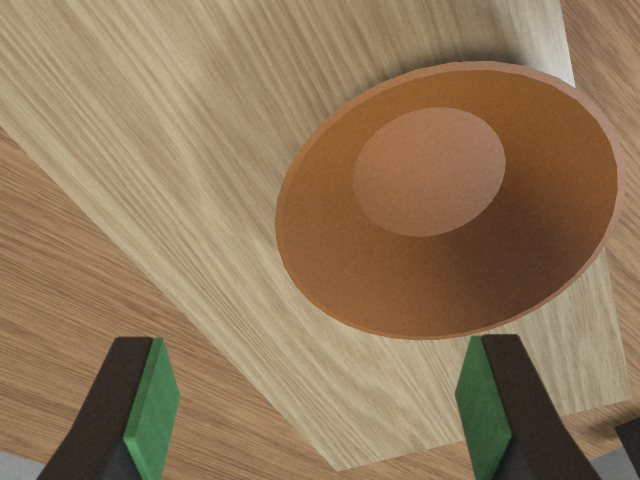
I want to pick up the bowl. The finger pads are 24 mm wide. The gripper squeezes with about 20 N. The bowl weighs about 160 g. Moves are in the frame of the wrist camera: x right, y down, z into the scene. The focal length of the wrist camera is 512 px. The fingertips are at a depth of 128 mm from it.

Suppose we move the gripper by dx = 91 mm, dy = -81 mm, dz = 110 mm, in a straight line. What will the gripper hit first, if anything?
The bowl

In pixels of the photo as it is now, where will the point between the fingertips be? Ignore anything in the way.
[514, 132]

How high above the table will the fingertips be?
34 mm
